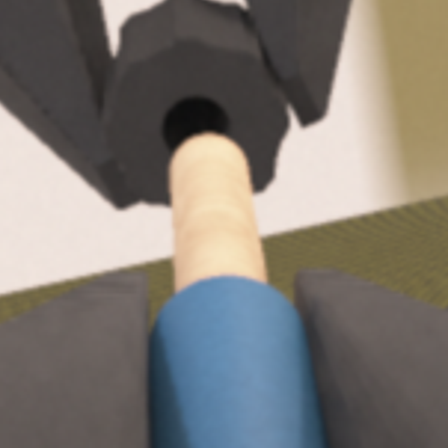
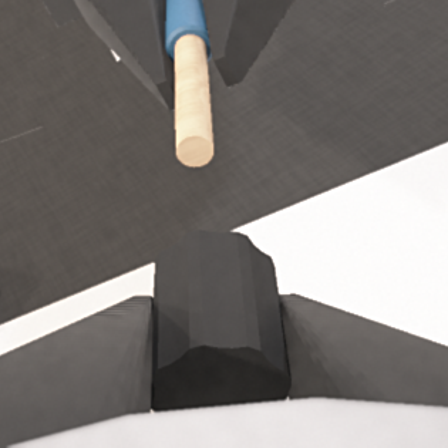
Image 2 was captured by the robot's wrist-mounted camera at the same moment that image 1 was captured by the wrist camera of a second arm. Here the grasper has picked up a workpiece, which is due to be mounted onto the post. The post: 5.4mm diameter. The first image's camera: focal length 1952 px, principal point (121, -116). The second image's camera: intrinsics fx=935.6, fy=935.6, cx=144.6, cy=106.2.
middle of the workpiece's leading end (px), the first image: (196, 129)
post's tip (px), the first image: (209, 172)
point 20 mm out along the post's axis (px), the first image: (201, 99)
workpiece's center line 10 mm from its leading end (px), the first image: (193, 98)
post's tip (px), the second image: (194, 151)
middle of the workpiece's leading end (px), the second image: (213, 275)
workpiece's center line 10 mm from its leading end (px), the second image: (216, 333)
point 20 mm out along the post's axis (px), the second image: (198, 239)
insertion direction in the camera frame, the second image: [0.02, -0.52, 0.85]
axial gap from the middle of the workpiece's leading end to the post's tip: 23.4 mm
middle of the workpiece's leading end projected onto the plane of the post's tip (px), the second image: (206, 168)
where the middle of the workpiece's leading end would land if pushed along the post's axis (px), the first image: (204, 219)
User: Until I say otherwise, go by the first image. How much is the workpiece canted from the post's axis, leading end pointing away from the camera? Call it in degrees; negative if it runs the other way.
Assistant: 0
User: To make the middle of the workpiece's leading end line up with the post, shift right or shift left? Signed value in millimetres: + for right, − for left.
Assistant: 0.6
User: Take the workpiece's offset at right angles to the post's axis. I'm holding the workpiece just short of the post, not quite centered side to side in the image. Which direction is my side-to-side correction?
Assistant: Rightward.
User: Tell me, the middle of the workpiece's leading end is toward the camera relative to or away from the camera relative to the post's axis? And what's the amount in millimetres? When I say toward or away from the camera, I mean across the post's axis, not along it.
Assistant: away, 3.4 mm
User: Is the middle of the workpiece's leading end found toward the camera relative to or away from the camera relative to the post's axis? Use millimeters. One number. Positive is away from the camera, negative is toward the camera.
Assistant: 3.4
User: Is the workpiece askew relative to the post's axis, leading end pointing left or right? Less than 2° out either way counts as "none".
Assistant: none
